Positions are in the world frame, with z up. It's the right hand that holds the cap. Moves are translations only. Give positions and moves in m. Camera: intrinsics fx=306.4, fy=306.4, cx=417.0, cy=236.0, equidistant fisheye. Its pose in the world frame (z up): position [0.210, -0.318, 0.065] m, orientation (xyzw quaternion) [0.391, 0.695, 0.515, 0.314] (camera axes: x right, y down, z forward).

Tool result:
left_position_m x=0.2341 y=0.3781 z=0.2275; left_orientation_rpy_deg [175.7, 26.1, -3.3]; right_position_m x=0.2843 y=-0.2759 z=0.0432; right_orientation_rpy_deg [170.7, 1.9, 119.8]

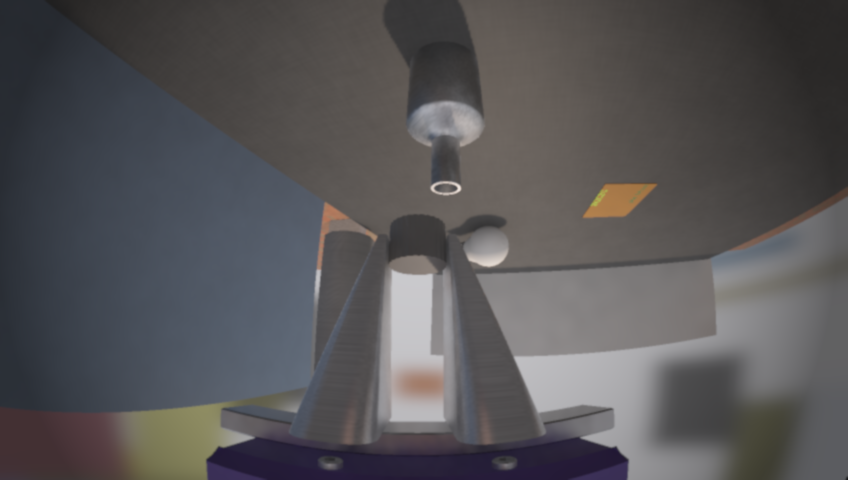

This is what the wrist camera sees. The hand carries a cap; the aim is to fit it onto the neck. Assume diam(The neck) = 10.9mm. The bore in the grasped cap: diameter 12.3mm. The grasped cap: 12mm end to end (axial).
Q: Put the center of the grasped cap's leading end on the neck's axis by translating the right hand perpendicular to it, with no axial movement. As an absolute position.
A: x=0.2922 y=-0.2606 z=0.0432
